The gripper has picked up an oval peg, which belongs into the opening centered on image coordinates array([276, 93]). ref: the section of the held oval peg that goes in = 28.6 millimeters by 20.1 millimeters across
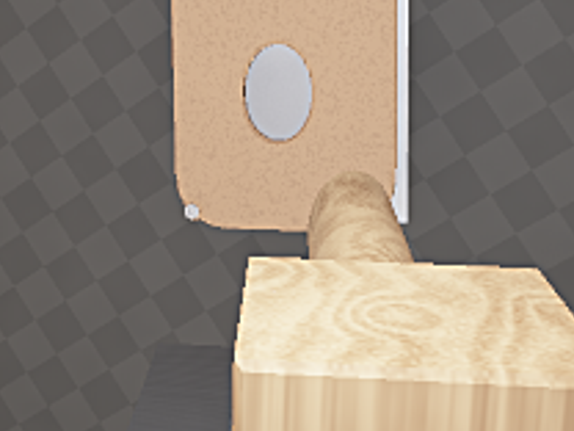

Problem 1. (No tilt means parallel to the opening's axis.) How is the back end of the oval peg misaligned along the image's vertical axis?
Tilted down

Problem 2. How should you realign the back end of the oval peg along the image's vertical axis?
Tilt it up

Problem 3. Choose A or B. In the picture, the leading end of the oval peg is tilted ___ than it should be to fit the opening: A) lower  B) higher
B

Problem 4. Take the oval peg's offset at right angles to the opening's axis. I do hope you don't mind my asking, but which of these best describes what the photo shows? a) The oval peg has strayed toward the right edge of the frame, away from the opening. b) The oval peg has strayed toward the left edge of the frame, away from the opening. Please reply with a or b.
a

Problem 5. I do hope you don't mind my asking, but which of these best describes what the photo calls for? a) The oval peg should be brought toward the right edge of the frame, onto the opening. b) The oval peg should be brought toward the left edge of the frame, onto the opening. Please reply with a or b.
b

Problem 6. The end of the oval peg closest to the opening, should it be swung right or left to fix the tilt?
It should be swung right.

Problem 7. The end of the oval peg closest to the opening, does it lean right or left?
It leans left.

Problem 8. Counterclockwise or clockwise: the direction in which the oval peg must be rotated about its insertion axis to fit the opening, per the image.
counterclockwise

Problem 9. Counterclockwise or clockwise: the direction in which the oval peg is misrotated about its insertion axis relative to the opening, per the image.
clockwise

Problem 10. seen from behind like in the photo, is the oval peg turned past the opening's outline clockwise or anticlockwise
clockwise

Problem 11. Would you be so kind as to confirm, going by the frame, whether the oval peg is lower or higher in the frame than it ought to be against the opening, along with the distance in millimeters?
Lower, 26.2 mm
